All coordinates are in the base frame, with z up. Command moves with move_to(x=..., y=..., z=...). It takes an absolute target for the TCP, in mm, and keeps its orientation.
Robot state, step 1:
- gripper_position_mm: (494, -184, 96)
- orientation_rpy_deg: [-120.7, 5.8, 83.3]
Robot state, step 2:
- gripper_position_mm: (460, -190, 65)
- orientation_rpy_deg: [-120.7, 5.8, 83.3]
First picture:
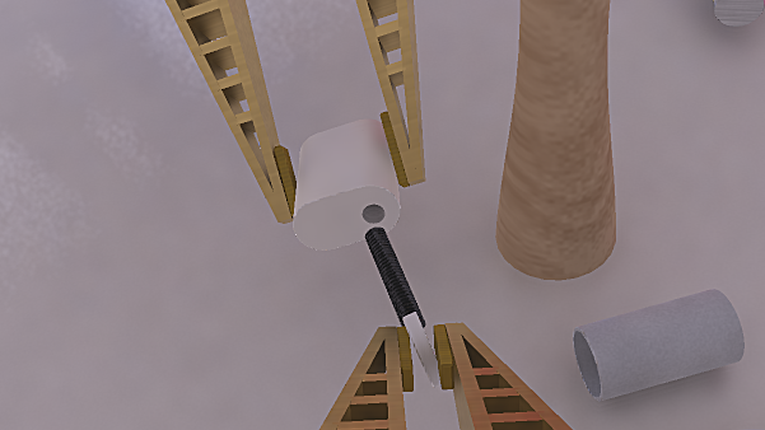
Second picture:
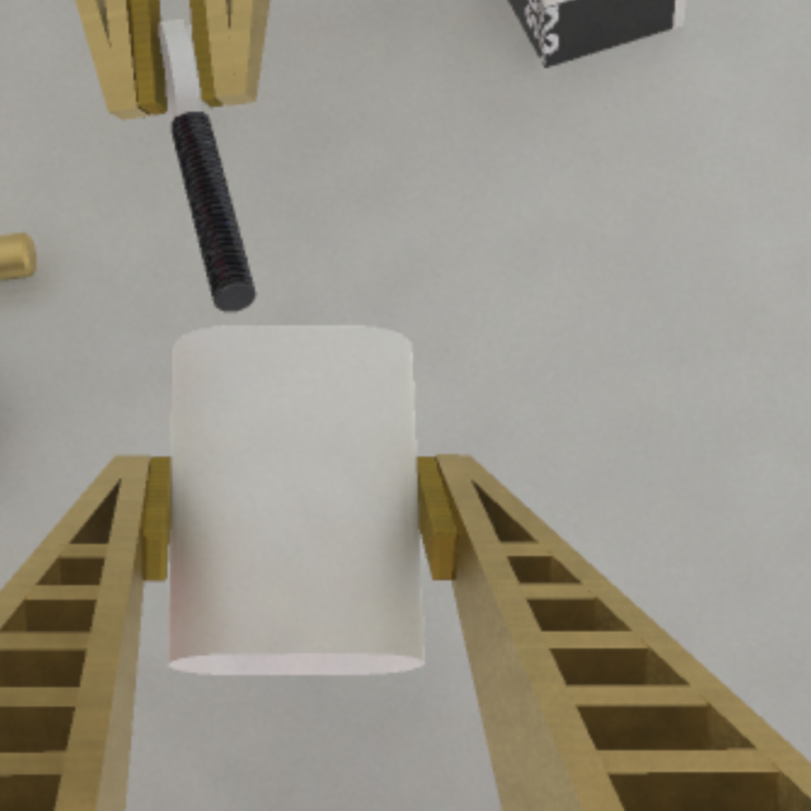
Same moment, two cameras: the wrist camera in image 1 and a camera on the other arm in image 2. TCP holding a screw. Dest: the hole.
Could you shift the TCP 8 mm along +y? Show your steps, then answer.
Now at (460, -190, 65)
Move by (0, 8, 0)
x: 460 + 0 = 460
y: -190 + 8 = -182
z: 65 + 0 = 65
=> move_to(x=460, y=-182, z=65)

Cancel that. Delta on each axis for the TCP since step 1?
(-34, -6, -31)
